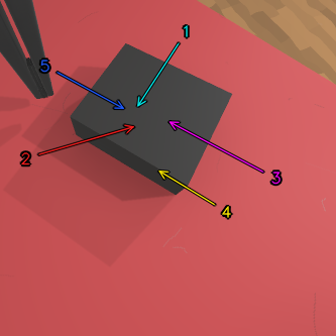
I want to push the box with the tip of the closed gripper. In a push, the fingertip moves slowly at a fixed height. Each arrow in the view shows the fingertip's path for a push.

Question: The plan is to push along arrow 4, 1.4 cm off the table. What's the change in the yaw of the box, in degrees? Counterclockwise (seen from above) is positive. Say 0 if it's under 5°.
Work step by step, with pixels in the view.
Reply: The push goes from (214, 204) to (159, 171).
In the view, it goes mostly left.
The center of mass is at (149, 115).
The push's line passes below the center of mass.
Pushing left, below the center of mass, turns it clockwise.
Answer: -16
